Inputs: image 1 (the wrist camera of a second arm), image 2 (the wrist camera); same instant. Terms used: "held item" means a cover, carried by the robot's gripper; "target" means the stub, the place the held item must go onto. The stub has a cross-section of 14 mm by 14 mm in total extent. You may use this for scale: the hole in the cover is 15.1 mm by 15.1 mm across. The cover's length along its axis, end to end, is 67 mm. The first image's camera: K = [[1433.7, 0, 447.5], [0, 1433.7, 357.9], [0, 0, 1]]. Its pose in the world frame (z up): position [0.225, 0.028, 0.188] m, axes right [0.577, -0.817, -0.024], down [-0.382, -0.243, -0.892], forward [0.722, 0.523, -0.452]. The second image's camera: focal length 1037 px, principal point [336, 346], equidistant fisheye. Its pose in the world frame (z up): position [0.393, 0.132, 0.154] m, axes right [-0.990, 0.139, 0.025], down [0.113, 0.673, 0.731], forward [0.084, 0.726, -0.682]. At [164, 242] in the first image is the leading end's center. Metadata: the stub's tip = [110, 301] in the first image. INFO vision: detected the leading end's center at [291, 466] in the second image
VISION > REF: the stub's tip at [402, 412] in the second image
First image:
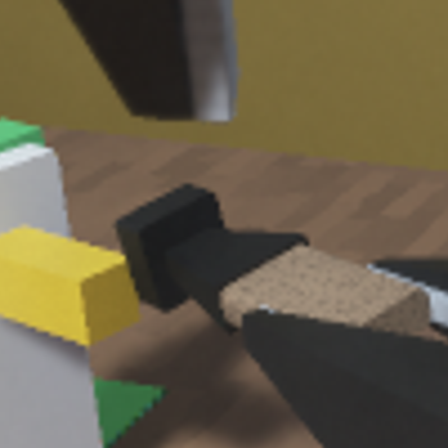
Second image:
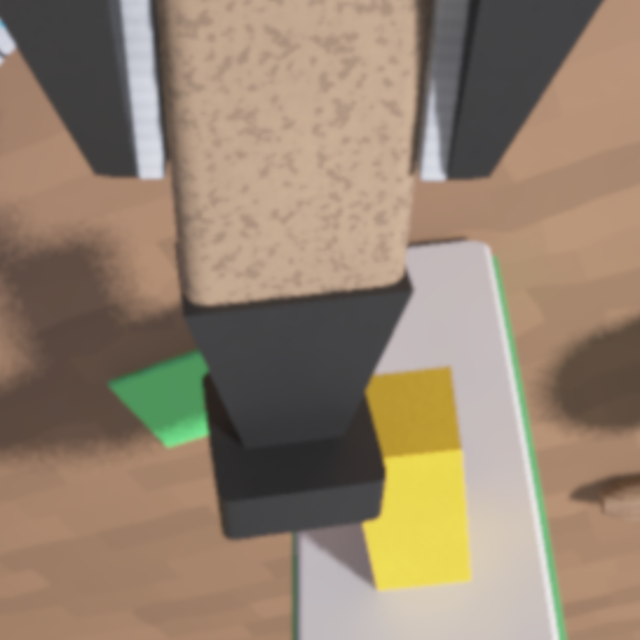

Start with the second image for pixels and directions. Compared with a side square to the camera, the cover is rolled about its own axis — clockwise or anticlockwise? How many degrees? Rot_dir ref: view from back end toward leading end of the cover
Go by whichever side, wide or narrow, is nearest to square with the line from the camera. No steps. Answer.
Anticlockwise, 9°
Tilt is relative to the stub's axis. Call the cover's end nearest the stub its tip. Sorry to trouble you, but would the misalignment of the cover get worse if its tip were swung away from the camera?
Yes
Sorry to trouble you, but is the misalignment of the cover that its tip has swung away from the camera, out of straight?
Yes
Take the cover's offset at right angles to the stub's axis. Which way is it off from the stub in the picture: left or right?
Left
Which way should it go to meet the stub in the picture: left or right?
Right
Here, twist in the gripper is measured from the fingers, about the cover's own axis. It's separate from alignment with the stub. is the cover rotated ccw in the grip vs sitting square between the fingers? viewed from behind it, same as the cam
yes
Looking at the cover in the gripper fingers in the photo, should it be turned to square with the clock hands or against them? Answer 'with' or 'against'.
with
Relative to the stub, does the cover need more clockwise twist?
Yes.
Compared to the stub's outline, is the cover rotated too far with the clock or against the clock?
against
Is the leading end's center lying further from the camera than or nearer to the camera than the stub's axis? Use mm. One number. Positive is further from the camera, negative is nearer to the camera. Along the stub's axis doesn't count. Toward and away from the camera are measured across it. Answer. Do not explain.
-6.4
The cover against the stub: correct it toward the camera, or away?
away
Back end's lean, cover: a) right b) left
a
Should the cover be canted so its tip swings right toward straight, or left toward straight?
Right
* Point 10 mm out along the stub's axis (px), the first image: [146, 313]
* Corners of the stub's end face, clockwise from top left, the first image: [79, 281], [132, 257], [140, 320], [89, 346]
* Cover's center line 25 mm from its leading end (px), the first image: [239, 272]
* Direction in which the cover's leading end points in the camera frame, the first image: [-0.70, -0.28, 0.65]
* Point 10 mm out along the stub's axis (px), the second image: [394, 360]
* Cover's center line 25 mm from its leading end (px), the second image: [291, 327]
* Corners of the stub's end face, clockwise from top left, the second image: [346, 377], [451, 365], [462, 450], [349, 462]
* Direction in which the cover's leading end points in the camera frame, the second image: [-0.04, 0.67, 0.75]
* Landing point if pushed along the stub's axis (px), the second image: [294, 476]
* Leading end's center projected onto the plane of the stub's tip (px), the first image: [156, 240]
